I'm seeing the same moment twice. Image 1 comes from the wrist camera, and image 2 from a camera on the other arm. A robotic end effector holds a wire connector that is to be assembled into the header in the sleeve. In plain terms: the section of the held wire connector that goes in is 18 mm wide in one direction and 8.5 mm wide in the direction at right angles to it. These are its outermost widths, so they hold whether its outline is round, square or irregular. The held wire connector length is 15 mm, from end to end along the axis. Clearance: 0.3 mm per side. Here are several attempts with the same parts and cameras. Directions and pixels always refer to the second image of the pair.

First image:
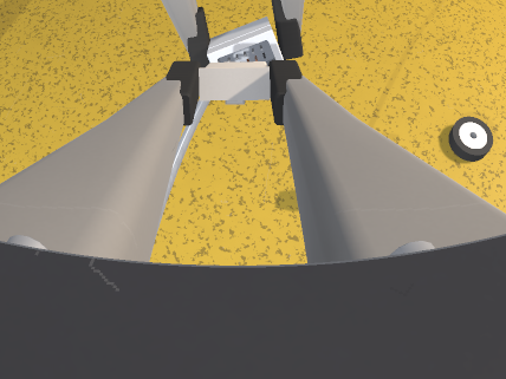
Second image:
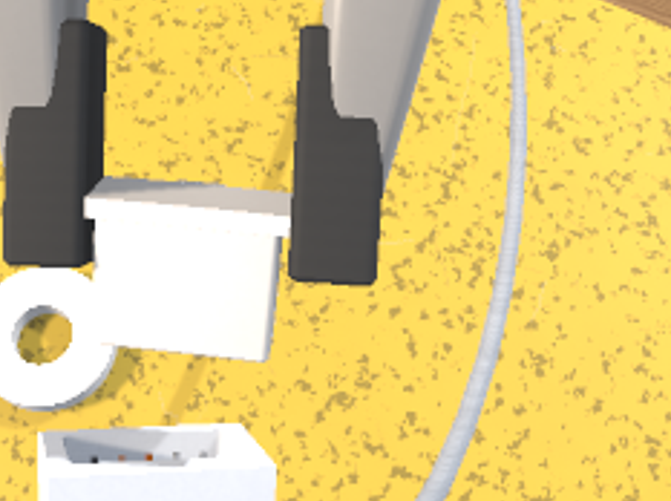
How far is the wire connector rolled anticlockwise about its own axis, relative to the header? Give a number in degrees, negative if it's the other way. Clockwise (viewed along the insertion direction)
-19.8

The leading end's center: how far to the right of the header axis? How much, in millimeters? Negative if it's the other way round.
3.2

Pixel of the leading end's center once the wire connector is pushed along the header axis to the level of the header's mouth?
(181, 445)

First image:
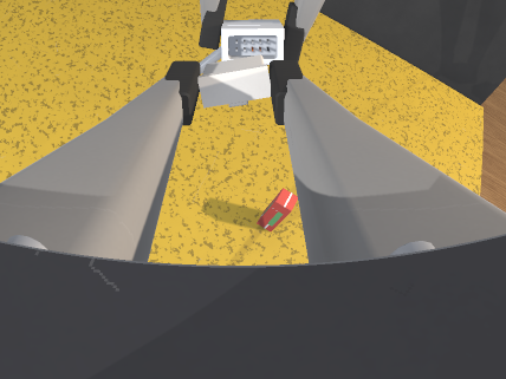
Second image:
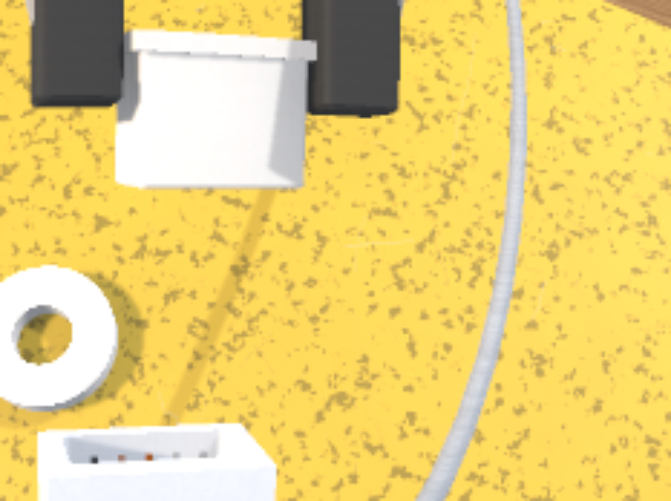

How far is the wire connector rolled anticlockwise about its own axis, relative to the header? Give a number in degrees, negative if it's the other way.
9.6

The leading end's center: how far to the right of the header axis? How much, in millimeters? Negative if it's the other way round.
5.4

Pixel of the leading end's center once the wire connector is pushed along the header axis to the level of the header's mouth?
(202, 437)

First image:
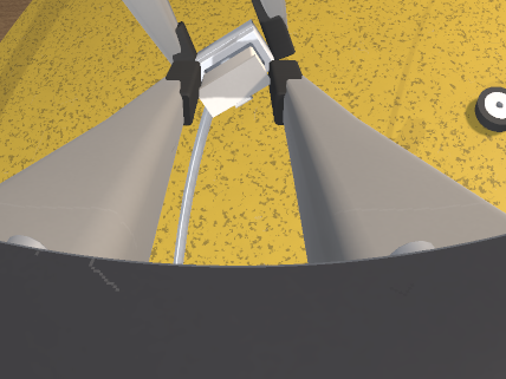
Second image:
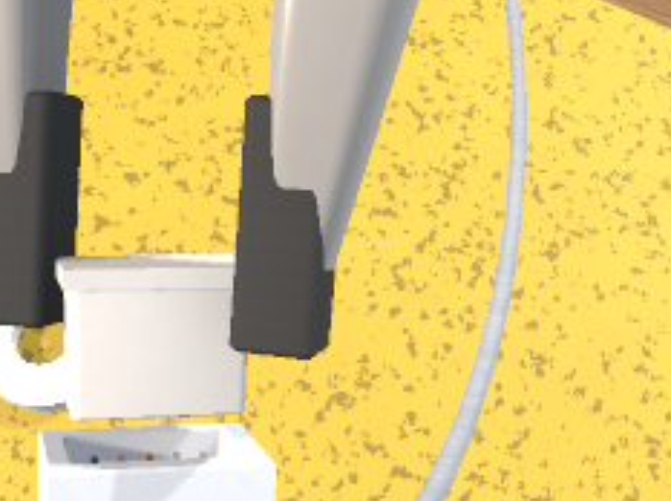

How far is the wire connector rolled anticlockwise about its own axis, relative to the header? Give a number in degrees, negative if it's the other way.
0.0

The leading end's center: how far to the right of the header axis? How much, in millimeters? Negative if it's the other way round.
0.1

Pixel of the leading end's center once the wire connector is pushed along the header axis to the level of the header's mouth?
(152, 445)

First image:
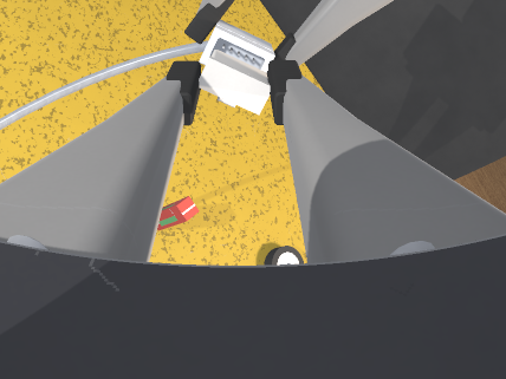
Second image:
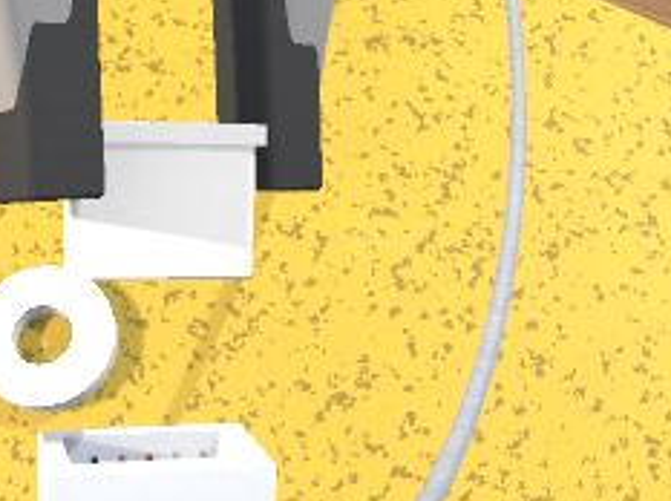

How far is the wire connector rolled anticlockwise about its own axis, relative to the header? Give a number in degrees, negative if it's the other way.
0.0

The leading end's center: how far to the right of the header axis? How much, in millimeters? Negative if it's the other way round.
0.2

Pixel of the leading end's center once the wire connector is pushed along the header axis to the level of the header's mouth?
(153, 445)

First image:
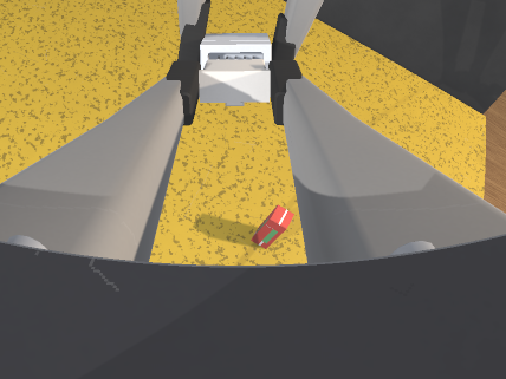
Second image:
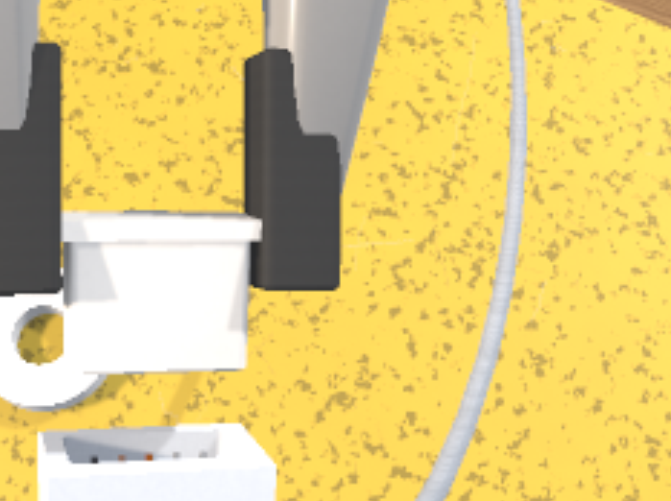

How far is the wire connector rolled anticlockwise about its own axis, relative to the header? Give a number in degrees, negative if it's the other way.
0.0

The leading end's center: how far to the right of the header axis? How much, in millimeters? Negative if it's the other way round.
0.0

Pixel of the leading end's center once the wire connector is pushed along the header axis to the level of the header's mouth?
(151, 445)

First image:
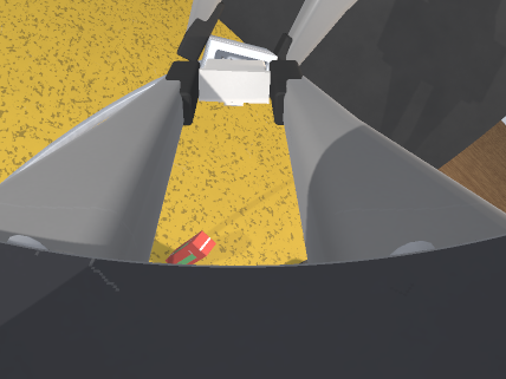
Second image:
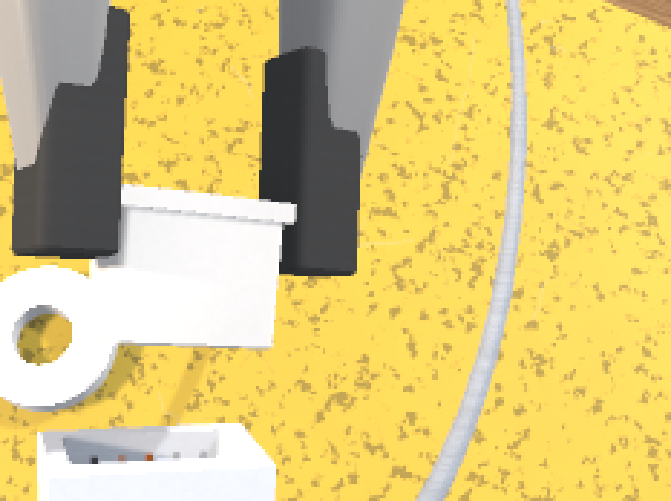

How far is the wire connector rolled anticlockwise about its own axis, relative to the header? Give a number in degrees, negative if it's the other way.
13.0

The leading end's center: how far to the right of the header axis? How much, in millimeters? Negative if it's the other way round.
2.6

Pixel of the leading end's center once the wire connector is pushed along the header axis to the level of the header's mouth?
(176, 444)
